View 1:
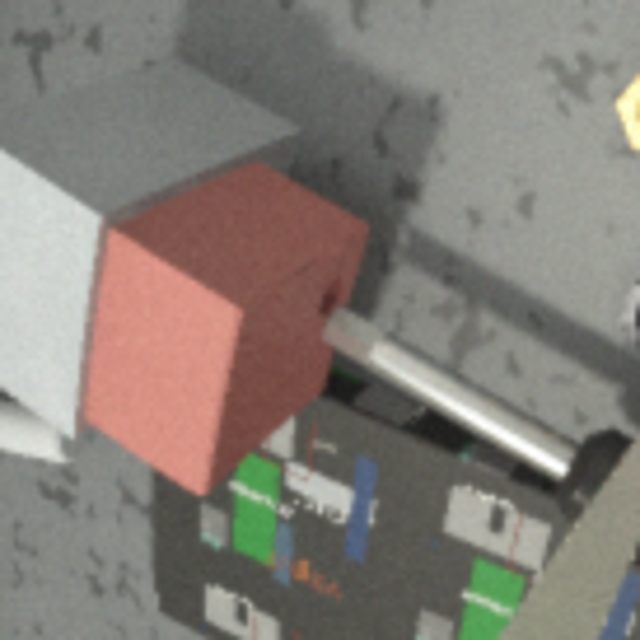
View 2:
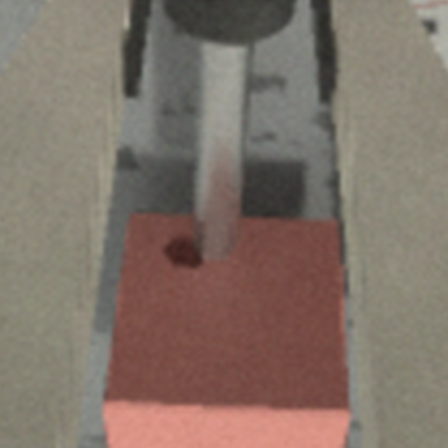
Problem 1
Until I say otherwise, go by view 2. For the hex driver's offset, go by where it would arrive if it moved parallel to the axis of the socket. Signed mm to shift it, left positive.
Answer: 4 mm
